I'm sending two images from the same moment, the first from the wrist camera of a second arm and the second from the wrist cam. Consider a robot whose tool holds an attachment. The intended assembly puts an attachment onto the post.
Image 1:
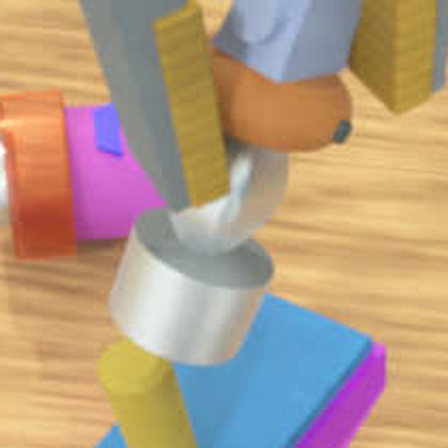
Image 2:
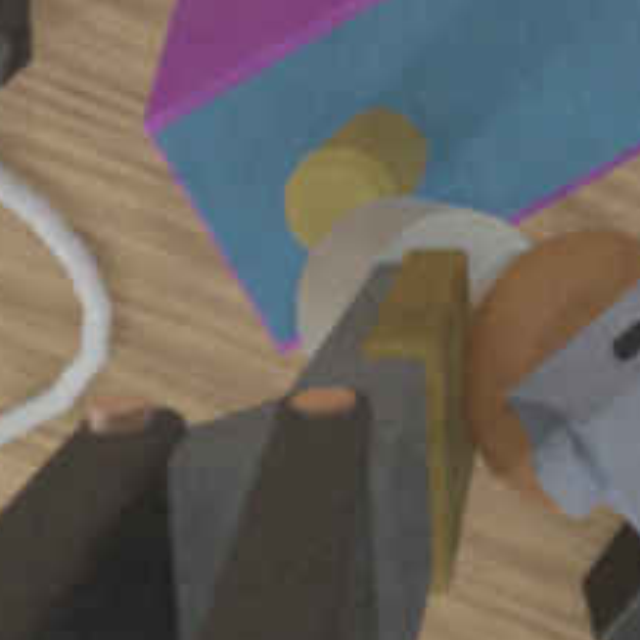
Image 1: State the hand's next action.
Tilt the attachment's back end 32° left and 9° to the near side, pivoting on its leading end. Shift the attachment 10.3 mm left and 7.8 mm to the far side. Then push it straight on.
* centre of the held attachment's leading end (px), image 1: x=175, y=322
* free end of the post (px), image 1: x=131, y=357
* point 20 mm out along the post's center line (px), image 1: x=108, y=291
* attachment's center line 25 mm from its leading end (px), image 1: x=221, y=204
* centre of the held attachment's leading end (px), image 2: x=393, y=300
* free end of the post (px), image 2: x=338, y=206
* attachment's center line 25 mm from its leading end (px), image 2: x=489, y=334
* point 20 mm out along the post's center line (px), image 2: x=312, y=239
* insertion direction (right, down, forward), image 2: [0.05, -0.10, 0.99]
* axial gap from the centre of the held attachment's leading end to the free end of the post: 14.5 mm
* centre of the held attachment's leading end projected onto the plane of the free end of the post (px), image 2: x=406, y=272
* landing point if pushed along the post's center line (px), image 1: x=188, y=369
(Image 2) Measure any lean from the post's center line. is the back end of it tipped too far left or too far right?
right
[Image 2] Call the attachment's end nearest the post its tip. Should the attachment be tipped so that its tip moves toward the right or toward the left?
Its tip should move toward the right.
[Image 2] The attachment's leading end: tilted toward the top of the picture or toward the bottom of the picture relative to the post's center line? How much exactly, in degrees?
4° down
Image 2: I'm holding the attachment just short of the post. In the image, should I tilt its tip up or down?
Up
